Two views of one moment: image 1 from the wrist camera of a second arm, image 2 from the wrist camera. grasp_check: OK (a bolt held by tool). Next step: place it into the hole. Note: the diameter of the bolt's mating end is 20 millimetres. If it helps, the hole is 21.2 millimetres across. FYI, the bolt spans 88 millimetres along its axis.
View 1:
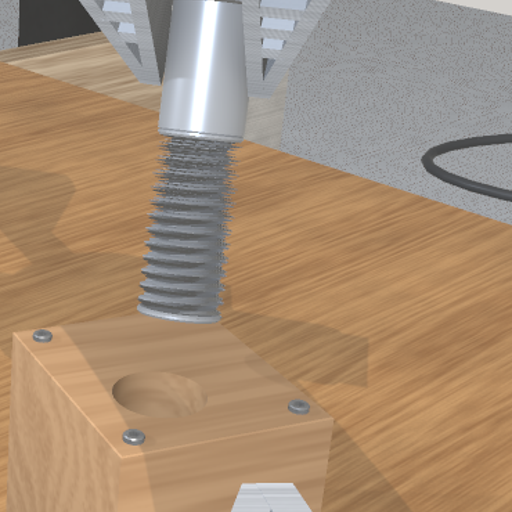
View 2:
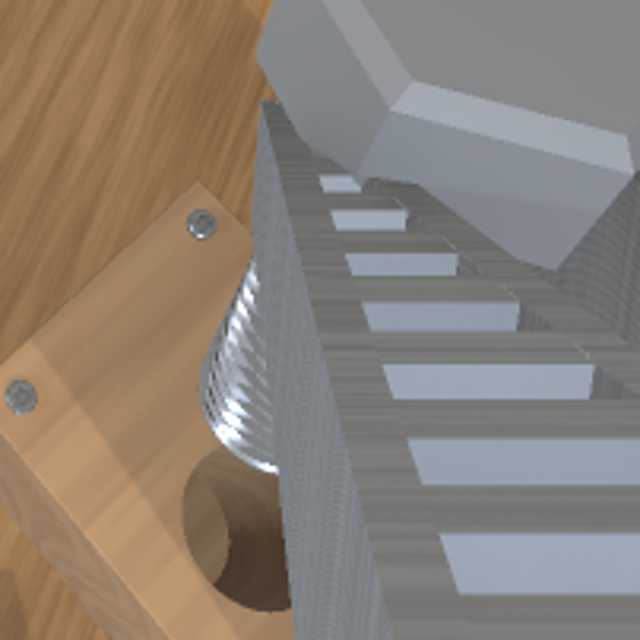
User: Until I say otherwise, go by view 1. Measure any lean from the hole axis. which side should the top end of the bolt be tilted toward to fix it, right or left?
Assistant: left
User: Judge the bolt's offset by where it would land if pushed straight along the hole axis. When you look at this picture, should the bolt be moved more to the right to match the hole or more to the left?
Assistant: left
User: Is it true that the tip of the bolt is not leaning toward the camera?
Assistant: No
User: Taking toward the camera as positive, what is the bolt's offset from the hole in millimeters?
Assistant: -14.3 mm
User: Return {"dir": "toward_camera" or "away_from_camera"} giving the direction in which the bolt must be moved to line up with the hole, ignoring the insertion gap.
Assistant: {"dir": "toward_camera"}
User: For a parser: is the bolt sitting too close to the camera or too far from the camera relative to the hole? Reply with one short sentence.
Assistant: It is too far from the camera.
